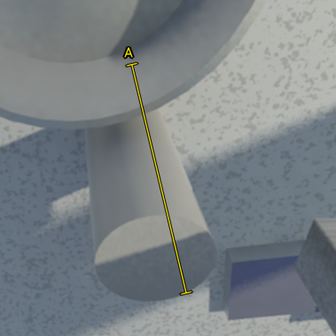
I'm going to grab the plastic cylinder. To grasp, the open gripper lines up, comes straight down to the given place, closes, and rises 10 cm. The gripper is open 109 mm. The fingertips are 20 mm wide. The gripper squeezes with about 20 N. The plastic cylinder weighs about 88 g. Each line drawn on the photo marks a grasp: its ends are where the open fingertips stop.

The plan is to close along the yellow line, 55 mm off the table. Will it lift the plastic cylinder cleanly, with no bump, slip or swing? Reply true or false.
true
